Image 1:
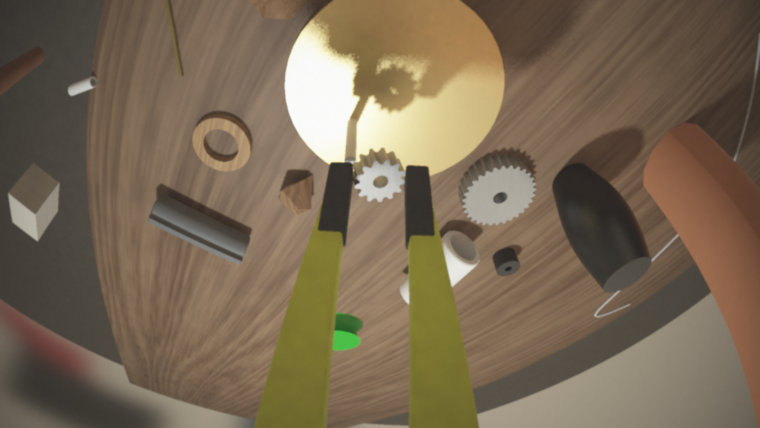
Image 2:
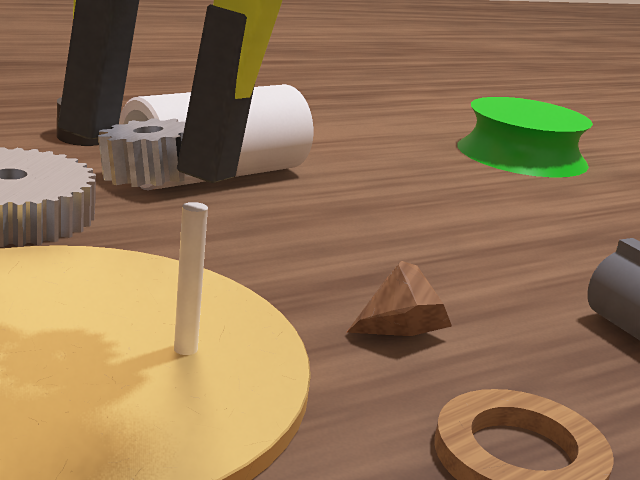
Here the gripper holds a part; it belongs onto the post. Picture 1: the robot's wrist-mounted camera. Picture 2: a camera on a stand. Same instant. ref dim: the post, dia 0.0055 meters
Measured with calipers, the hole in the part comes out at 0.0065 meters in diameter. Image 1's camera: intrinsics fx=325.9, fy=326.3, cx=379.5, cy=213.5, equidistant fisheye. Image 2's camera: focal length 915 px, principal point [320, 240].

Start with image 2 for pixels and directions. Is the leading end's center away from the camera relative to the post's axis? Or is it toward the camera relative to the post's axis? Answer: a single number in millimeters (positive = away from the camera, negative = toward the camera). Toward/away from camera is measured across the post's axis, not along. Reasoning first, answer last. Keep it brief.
Image 2: leading end at [152, 172], post at [195, 206]
Image 1: leading end at [376, 168], post at [350, 161]
Let g be the gap along the axis, d the offset away from image 2's camera, and s the offset to the right in image 2
s ≈ -9.5 mm
In image 2 it looks 6.9 mm out along the axis: 0.93 g + 0.37 d + 0.01 s = 6.9
In image 1 it looks 11.3 mm across the axis (right is positive): 0.58 d - 0.81 s = 11.3
Solving: g = 5.0 mm, d = 6.2 mm
Final answer: 6.2

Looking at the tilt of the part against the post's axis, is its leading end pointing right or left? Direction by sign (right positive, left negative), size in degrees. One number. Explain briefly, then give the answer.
Leading end at [152, 172]
10 mm back along its center line: [148, 127]
If it were straight, that would be at [154, 128]
The difference has a component of 6.8 px left
At about 4.72 px/mm, that's 6.8 / 4.72 = 1.4 mm
Its tail end leans asin(1.4 / 10) = 8° that way, so its leading end points right
Final answer: 8

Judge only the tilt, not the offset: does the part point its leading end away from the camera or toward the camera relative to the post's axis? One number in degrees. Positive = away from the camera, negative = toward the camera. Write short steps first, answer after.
If it were straight, the part would be seen about 70° from end-on
It's seen about 75° from end-on
Its tail end leans 75 - 70 = 5° away from the camera, so its leading end points toward the camera
Final answer: -5
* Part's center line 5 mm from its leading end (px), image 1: [378, 175]
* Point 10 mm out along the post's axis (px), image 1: [349, 175]
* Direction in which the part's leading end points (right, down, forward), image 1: [-0.20, -0.67, 0.71]
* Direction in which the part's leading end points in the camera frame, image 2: [0.04, 0.94, 0.35]
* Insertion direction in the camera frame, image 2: [-0.11, 0.91, 0.39]
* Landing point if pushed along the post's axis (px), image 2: [151, 194]
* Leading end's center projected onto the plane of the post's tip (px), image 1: [375, 161]

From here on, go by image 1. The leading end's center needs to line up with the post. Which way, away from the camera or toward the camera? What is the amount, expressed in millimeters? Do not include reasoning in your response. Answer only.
Toward, 0.2 mm
